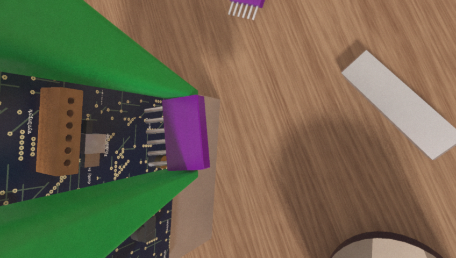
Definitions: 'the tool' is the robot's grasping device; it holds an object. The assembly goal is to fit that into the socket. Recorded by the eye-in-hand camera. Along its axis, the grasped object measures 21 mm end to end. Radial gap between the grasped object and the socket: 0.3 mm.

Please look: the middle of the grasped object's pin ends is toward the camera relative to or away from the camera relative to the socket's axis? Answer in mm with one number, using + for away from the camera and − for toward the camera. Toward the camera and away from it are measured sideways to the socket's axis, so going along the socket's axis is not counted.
20.3
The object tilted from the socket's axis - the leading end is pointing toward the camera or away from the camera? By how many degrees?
toward, 4 degrees
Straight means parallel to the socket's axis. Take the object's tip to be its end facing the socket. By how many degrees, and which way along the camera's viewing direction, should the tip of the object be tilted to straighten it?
4° away from the camera
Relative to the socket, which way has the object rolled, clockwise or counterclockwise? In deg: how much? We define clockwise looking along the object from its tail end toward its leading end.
counterclockwise, 1 degree
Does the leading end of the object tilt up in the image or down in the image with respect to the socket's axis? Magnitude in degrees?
down, 9 degrees
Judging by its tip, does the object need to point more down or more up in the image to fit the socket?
up
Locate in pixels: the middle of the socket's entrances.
(69, 132)
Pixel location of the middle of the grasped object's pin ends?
(147, 137)
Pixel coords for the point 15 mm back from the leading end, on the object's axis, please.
(186, 133)
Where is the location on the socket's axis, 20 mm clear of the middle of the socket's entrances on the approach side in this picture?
(119, 137)
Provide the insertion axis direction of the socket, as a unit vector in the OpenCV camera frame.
[-0.88, -0.06, 0.47]
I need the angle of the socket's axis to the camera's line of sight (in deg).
33 degrees
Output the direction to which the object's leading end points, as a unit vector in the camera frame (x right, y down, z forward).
[-0.91, 0.10, 0.40]
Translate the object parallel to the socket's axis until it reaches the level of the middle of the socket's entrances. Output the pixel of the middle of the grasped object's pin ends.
(126, 135)
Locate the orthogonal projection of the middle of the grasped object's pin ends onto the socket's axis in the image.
(92, 134)
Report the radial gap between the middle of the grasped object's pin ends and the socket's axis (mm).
20.3 mm
